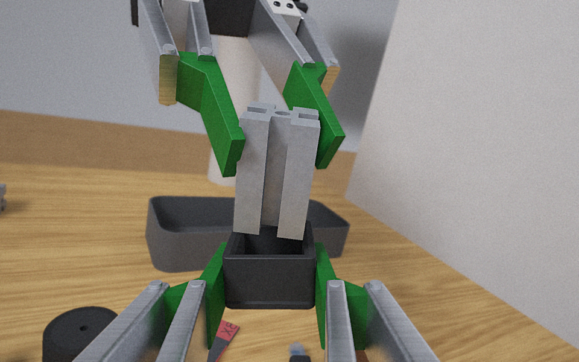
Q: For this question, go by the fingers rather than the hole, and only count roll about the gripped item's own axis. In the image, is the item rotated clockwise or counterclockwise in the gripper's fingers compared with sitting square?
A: clockwise
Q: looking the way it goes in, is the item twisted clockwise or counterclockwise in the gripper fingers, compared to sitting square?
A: clockwise
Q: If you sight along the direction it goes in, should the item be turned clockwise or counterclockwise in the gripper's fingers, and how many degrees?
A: Counterclockwise, 28 degrees
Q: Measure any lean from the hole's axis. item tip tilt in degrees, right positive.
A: -6
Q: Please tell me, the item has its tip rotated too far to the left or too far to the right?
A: Too far to the left.
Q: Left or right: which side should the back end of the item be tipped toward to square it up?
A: Left
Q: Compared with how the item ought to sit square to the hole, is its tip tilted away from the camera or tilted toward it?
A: Away from the camera
